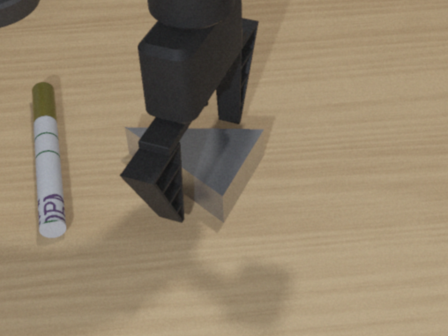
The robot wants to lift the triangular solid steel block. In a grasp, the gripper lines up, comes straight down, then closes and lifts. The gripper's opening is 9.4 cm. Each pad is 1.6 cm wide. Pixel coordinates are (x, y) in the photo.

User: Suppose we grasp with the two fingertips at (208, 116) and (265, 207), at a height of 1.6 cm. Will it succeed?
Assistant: No.
